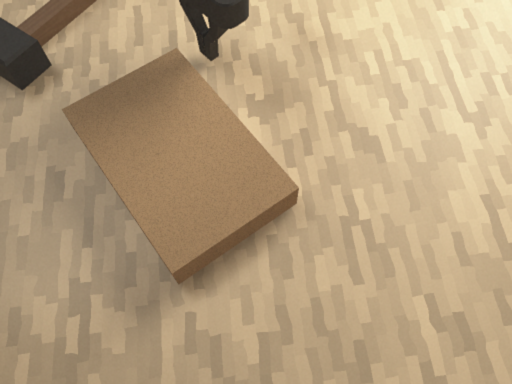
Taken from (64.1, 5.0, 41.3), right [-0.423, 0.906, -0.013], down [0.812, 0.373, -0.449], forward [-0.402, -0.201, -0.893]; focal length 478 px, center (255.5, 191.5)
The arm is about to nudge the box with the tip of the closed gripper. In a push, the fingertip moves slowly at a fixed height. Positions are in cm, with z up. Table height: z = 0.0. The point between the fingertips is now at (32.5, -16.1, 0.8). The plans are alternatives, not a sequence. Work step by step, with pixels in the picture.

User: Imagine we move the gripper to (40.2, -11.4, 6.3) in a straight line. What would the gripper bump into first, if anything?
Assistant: Path of the gripper's tip: (209, 53) to (209, 86)
Height above the table: 0.8 cm to 6.3 cm
Nothing is in the way.
Answer: Nothing

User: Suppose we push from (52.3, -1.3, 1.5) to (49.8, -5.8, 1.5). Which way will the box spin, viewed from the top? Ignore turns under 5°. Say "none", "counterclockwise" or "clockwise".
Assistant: Center of mass: (177, 155)
Path: (254, 259) to (221, 215)
Looking along the push, its line passes 0.2 cm left of the center of mass.
That leaves almost no lever to turn it.
Answer: none

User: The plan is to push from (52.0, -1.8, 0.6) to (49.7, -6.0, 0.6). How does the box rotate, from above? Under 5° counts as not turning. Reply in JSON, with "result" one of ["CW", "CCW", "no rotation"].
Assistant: Center of mass: (177, 155)
Path: (250, 258) to (220, 218)
Looking along the push, its line passes 0.2 cm left of the center of mass.
That leaves almost no lever to turn it.
Answer: {"result": "no rotation"}

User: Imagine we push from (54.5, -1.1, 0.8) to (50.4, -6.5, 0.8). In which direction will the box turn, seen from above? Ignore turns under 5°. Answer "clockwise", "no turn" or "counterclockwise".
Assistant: Center of mass: (177, 155)
Path: (246, 285) to (212, 222)
Looking along the push, its line passes 0.1 cm right of the center of mass.
That leaves almost no lever to turn it.
Answer: no turn

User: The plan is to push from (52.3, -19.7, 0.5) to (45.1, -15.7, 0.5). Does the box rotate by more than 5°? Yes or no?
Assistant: Center of mass: (177, 155)
Path: (82, 187) to (155, 144)
Looking along the push, its line passes 3.2 cm left of the center of mass.
Pushing on the left turns it clockwise.
Answer: Yes
